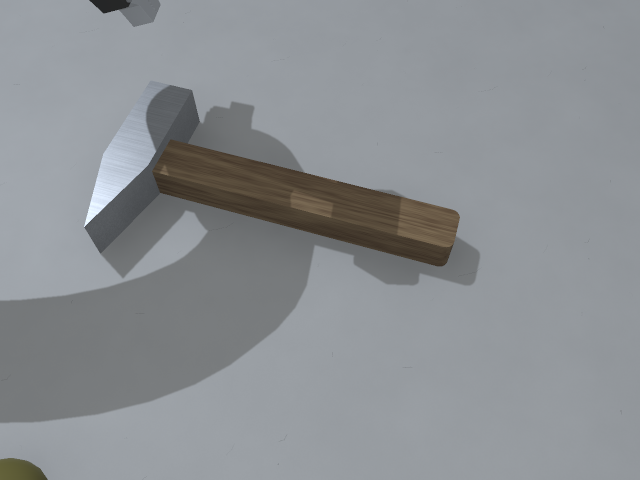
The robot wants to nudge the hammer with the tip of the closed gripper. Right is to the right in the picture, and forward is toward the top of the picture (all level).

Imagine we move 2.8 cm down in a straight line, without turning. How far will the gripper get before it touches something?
All the way
